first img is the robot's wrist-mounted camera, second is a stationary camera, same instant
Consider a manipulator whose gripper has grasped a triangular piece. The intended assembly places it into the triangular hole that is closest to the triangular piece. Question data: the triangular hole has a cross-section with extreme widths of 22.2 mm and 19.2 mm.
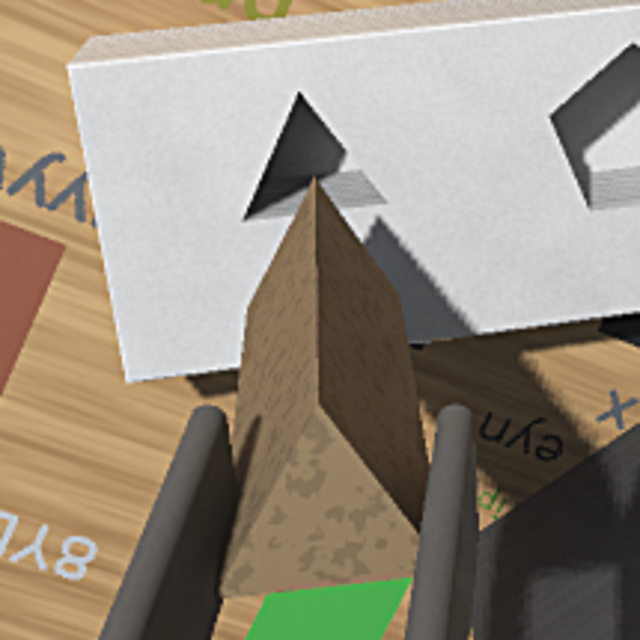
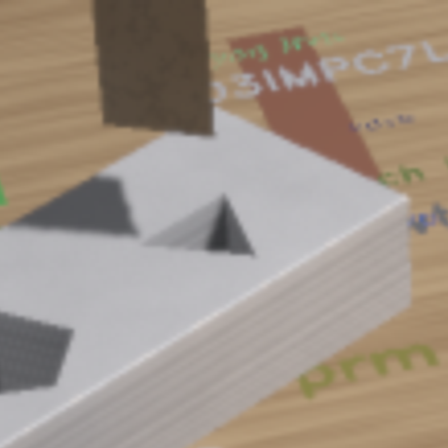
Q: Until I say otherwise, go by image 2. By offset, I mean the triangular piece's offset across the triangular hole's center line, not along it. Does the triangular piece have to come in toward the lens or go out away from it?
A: in

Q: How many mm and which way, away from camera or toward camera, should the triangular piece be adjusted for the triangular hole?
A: 5 mm toward the camera.

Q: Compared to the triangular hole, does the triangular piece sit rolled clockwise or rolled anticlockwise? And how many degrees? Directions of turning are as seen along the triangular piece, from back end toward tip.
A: 3 degrees clockwise

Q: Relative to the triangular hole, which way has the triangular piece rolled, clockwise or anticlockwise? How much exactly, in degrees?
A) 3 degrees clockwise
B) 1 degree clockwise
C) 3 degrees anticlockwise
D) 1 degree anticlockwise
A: A
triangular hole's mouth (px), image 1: (310, 172)
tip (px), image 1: (321, 260)
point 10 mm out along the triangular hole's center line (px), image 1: (310, 191)
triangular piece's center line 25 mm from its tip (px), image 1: (322, 327)
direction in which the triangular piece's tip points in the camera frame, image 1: [-0.18, -0.28, 0.94]
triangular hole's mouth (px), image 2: (206, 231)
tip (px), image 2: (170, 114)
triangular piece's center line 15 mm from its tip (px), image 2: (164, 37)
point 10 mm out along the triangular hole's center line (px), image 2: (203, 183)
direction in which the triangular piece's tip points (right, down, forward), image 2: [0.07, 0.70, 0.71]
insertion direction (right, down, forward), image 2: [0.07, 0.70, 0.71]
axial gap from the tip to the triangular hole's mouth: 22 mm
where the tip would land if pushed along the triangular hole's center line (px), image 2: (178, 219)
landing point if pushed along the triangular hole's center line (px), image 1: (319, 214)
